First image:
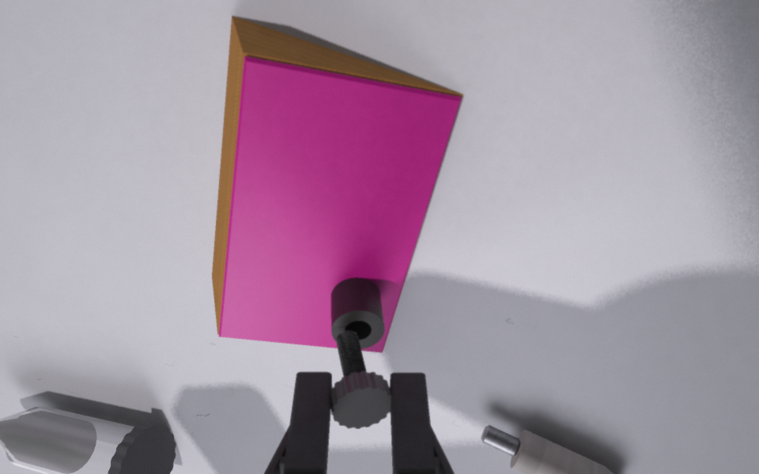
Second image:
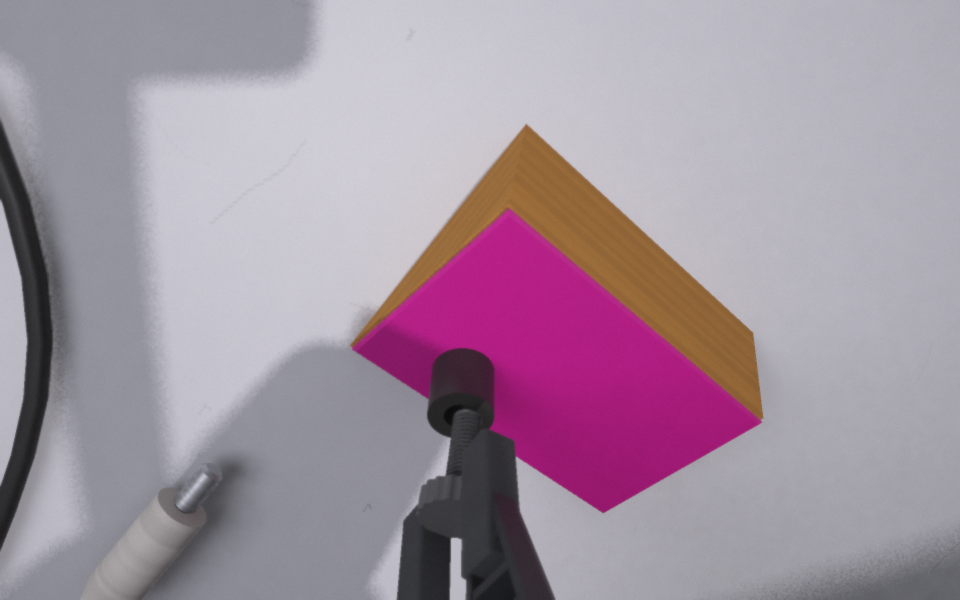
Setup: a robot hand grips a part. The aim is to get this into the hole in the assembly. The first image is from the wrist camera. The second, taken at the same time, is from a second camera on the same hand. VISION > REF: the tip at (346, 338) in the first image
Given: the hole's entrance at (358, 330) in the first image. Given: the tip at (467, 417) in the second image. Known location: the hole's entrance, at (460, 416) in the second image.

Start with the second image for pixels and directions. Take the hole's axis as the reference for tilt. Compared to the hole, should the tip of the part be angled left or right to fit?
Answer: Left.

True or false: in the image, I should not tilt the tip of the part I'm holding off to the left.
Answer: False

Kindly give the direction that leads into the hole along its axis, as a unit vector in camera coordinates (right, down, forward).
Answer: [0.02, -0.61, 0.79]

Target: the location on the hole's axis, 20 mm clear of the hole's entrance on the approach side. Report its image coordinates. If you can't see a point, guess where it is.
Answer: (456, 494)

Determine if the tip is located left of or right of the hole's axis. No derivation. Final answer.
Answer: right

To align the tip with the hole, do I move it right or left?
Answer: left

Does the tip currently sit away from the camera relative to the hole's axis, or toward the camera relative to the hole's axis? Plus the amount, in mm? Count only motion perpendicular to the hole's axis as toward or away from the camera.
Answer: 3 mm toward

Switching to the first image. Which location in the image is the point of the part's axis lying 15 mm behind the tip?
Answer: (356, 381)

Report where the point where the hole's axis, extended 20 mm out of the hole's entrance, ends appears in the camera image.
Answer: (362, 389)

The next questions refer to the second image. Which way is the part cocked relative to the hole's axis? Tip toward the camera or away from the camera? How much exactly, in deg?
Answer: 6.2° toward

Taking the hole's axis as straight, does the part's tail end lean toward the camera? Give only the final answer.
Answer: no

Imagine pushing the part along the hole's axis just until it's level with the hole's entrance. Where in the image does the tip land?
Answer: (468, 408)

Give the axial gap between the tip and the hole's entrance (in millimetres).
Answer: 3

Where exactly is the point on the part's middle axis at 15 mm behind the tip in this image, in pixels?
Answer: (459, 480)

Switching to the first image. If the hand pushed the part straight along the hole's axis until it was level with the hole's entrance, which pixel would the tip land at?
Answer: (346, 331)

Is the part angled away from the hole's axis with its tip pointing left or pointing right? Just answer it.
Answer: left
